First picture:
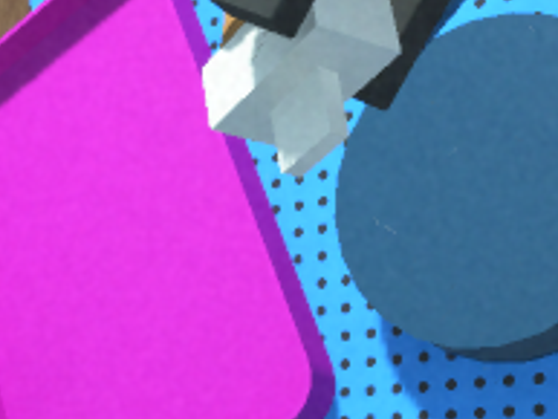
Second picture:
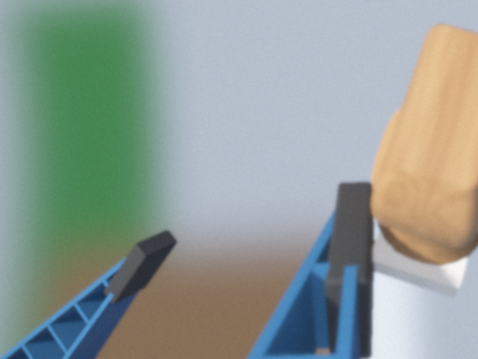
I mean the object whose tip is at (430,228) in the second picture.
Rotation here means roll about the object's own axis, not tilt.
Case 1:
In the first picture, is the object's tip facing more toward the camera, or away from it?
toward
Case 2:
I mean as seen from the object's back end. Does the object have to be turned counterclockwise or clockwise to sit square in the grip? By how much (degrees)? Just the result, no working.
19 deg counterclockwise
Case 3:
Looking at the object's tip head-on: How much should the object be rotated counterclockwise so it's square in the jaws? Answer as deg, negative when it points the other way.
-19
